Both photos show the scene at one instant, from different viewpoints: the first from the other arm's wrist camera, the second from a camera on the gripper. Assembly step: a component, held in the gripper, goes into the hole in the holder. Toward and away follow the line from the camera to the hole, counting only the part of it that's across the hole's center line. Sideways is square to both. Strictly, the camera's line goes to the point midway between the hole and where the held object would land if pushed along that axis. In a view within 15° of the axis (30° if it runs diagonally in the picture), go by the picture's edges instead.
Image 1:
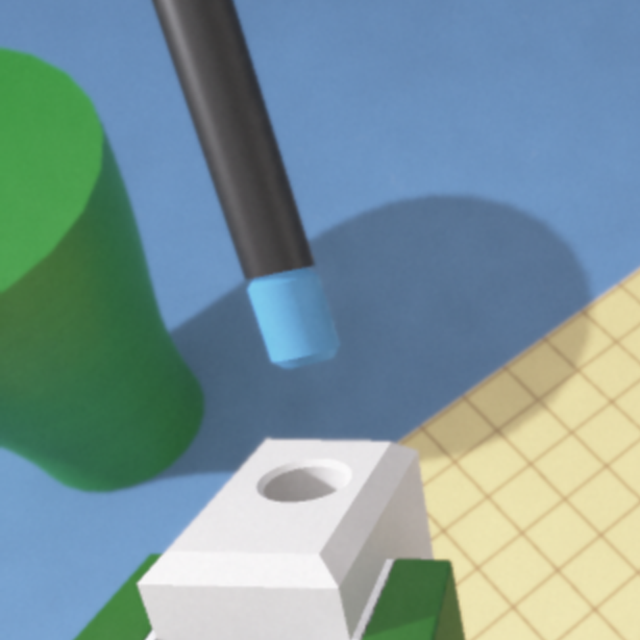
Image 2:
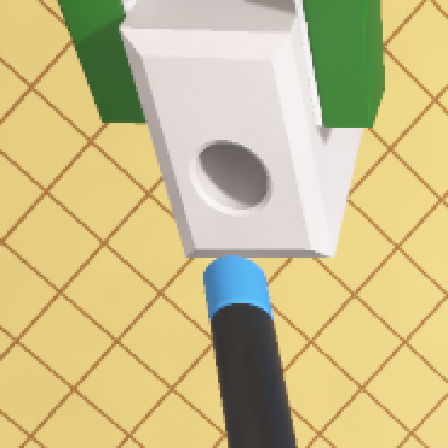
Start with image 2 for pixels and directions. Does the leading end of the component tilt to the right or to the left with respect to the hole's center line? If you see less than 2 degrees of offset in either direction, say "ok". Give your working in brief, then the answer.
Leading end at (234, 274)
20 mm back along its center line: (253, 386)
If it were straight, that would be at (205, 360)
The difference has a component of 53.9 px to the right
At about 9.73 px/mm, that's 53.9 / 9.73 = 5.5 mm
Its rear end leans asin(5.5 / 20) = 16° that way, so its leading end points to the left
Final answer: Left
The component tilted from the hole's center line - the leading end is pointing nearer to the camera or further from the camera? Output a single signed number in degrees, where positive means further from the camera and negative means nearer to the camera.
-5
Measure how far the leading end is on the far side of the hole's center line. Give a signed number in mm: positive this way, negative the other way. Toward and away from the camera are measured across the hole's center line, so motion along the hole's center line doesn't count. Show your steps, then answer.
Image 2: leading end at (234, 274), hole at (231, 178)
Image 1: leading end at (309, 362), hole at (304, 479)
Let g be the gap along the axis, d the offset away from image 2's camera, and s the offset to the right in image 2
s ≈ 3.8 mm
In image 2 it looks 10.4 mm out along the axis: 0.45 g + 0.89 d - 0.02 s = 10.4
In image 1 it looks 12.4 mm out along the axis: 0.89 g + 0.26 d + 0.37 s = 12.4
Solving: g = 10.5 mm, d = 6.5 mm
Final answer: 6.5
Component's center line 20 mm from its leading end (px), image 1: (247, 170)
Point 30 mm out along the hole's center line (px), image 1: (240, 193)
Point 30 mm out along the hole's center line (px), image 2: (186, 297)
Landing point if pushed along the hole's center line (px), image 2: (247, 236)
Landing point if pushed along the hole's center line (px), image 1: (326, 448)
